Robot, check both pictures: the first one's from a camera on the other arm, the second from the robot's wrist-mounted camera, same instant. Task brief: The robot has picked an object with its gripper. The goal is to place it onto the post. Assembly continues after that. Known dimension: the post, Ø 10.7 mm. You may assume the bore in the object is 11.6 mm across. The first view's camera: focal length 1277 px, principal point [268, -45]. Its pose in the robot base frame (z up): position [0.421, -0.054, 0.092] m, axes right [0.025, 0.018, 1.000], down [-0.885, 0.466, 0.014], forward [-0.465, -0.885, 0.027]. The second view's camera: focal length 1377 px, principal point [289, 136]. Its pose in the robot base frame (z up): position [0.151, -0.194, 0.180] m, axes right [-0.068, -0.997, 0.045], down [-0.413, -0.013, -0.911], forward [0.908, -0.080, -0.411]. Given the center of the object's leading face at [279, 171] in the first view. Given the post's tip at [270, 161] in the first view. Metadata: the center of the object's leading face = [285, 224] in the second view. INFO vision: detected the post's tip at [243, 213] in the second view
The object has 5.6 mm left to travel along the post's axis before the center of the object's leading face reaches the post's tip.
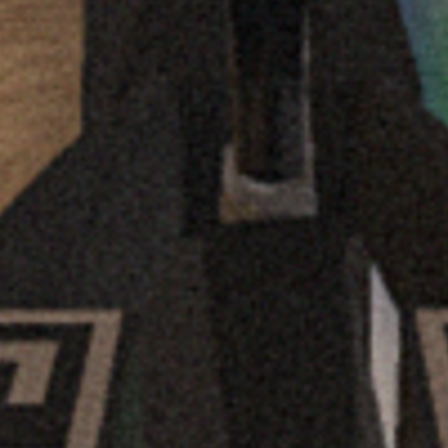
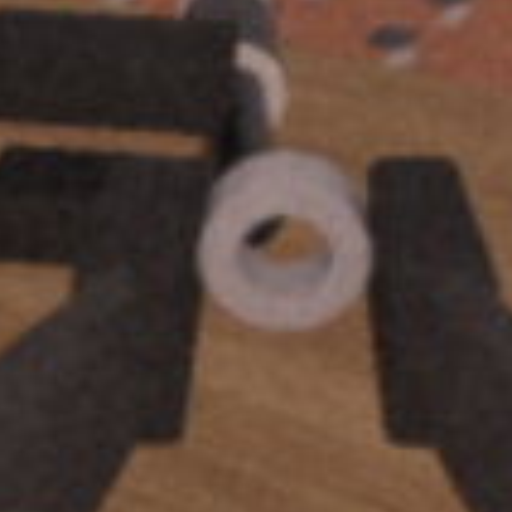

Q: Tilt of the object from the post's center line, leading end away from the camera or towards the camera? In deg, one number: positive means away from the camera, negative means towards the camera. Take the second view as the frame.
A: -3.2
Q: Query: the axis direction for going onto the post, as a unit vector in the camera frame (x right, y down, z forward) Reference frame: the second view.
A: [-0.07, -0.38, 0.92]
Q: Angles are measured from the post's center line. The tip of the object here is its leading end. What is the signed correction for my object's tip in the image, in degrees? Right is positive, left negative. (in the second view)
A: -4.3°
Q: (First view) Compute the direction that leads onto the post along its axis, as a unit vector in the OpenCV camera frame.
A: [-0.01, -0.88, -0.47]
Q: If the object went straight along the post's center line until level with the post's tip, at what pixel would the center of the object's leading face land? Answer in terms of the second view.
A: [282, 204]
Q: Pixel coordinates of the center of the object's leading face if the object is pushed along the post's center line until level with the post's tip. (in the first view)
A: [278, 140]
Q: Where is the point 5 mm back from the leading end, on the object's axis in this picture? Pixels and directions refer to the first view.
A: [277, 199]
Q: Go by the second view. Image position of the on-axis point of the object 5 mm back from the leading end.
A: [285, 244]
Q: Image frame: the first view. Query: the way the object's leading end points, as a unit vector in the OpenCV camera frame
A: [0.05, -0.91, -0.40]
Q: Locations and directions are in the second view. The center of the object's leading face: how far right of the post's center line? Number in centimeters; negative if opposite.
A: 0.51
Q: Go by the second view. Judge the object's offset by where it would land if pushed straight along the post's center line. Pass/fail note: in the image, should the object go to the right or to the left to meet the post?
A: To the left
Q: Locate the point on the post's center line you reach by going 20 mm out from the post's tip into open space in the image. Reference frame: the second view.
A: [249, 288]
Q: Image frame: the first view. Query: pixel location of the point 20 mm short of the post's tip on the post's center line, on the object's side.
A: [272, 269]
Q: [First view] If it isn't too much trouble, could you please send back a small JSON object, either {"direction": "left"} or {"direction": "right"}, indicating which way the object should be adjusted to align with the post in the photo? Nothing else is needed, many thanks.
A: {"direction": "left"}
